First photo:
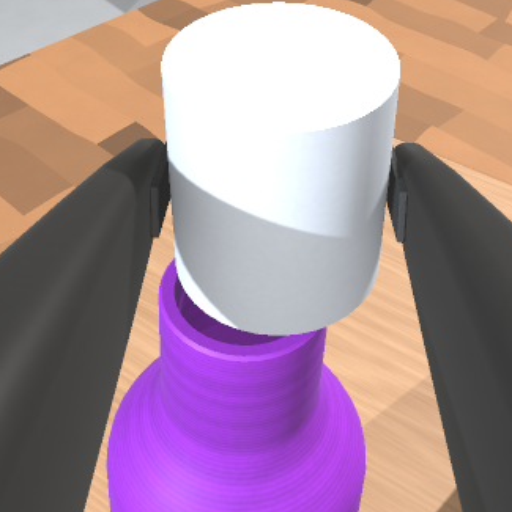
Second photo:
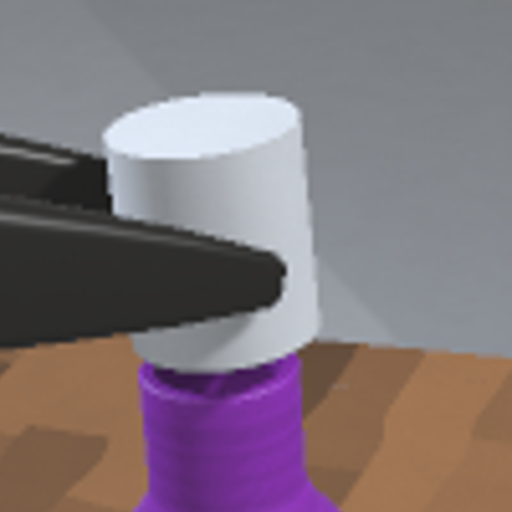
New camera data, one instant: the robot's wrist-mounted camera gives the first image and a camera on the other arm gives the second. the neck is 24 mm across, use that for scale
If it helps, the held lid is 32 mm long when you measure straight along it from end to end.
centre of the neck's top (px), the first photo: [244, 288]
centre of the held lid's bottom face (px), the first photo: [277, 254]
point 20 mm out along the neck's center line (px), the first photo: [250, 176]
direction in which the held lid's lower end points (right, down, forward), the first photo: [-0.01, 0.84, 0.54]
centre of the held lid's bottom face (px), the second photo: [225, 333]
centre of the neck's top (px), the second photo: [218, 364]
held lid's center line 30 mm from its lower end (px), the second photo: [202, 135]
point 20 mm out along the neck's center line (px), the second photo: [208, 238]
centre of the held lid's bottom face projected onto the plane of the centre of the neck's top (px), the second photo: [228, 375]
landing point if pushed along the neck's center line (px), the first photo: [274, 289]
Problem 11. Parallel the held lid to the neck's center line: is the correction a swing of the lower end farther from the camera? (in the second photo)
yes
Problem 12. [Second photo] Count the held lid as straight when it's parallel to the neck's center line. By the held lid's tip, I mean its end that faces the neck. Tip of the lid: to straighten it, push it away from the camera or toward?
Away
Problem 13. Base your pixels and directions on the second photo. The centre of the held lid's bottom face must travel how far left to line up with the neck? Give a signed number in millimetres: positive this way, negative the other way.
1.4
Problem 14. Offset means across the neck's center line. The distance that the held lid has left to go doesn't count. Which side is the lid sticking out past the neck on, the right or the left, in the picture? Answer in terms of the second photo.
right
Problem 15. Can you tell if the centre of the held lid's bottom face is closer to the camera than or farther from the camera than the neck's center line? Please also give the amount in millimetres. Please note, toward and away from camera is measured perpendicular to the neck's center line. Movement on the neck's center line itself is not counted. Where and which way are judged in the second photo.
closer, 3.9 mm
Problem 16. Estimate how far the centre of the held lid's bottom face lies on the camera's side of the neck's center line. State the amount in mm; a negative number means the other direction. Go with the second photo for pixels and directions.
3.9
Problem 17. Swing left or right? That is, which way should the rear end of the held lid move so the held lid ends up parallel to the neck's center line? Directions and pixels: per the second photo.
right
